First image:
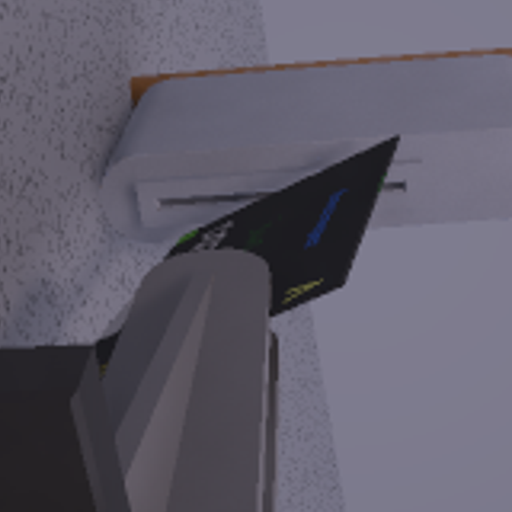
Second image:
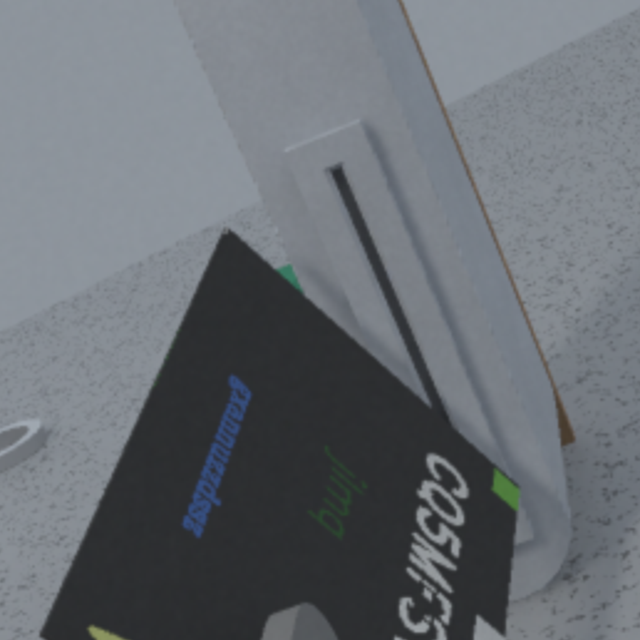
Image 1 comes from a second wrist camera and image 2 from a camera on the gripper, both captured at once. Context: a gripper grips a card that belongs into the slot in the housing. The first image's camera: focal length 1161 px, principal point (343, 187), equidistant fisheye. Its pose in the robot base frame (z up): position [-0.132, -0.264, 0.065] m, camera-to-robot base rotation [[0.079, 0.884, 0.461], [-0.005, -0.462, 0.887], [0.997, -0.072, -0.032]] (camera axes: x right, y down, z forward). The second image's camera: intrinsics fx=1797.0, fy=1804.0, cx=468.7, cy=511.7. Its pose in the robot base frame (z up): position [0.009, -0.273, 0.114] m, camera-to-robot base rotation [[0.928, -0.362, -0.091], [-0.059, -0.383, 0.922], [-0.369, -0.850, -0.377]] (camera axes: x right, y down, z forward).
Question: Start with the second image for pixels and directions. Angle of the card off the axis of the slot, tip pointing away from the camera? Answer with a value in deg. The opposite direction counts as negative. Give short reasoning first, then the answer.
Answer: Tip at (377, 362)
50 mm back along its center line: (322, 580)
If it were straight, that would be at (355, 514)
The difference has a component of 73.2 px further from the camera
At about 8.24 px/mm, that's 73.2 / 8.24 = 8.9 mm
Its rear end leans asin(8.9 / 50) = 10° that way, so its tip points nearer to the camera
=> -10

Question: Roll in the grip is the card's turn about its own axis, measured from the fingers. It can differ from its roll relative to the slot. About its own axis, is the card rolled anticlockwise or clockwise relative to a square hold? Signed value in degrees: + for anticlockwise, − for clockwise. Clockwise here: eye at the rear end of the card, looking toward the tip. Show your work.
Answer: Across its tip, its midline runs from (233, 234) to (511, 481)
Square in the fingers, that would run from (298, 195) to (447, 513)
So it's rolled about 24° anticlockwise
=> 24

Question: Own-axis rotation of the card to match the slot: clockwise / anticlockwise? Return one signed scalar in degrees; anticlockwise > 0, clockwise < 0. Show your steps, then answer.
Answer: Across its tip, its midline runs from (233, 234) to (511, 481)
Matched to the slot, that would run from (297, 195) to (449, 513)
So it's rolled about 23° anticlockwise
=> -23

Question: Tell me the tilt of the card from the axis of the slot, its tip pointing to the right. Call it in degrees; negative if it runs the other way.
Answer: 3
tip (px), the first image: (288, 188)
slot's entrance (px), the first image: (279, 195)
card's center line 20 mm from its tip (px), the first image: (269, 216)
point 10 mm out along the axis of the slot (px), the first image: (277, 214)
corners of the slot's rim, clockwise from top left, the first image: (161, 200), (399, 183), (400, 190), (162, 207)
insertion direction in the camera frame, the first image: [0.00, -0.41, 0.91]
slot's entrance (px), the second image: (414, 354)
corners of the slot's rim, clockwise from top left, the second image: (331, 177), (343, 172), (490, 517), (479, 521)
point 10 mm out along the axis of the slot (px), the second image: (412, 378)
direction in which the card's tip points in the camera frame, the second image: [0.08, -0.55, 0.83]
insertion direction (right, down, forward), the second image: [0.00, -0.41, 0.91]
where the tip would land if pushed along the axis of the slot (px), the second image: (379, 348)
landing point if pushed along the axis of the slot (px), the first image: (289, 177)

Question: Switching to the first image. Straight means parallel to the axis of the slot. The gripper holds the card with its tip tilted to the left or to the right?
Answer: The tip is tilted to the right.

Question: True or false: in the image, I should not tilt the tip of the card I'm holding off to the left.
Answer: False
